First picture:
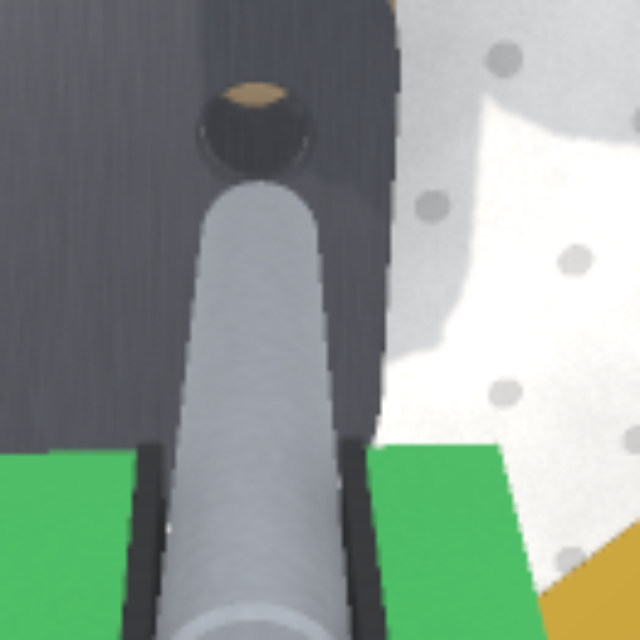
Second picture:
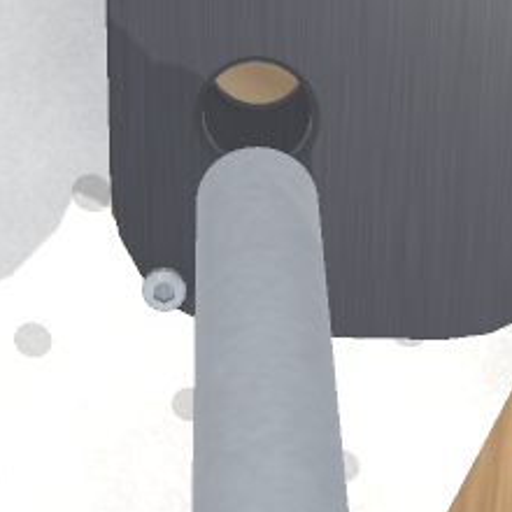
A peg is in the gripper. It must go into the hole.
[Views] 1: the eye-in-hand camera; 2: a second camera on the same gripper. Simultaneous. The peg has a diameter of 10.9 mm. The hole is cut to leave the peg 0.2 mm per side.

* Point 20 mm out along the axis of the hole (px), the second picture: [257, 179]
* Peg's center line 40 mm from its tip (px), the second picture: [267, 440]
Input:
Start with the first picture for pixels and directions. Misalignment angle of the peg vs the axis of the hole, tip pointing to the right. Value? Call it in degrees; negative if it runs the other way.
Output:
+1
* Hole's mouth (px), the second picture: [257, 118]
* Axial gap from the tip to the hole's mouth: 26 mm
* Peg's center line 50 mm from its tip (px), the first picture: [256, 434]
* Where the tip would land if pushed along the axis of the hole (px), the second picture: [257, 117]
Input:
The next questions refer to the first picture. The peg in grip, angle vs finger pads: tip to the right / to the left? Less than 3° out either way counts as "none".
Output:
none
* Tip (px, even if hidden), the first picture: [259, 235]
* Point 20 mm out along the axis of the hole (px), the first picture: [258, 208]
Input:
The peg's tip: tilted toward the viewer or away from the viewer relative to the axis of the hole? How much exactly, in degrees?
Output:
Away, 7°
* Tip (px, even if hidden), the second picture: [257, 199]
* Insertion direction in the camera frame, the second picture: [-0.08, -0.47, 0.88]
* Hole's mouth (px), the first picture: [256, 135]
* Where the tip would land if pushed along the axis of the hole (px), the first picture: [256, 137]
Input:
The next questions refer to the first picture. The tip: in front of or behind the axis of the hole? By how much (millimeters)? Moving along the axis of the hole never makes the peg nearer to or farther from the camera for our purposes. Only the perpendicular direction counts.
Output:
0 mm
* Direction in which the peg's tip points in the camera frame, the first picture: [-0.07, -0.35, 0.93]
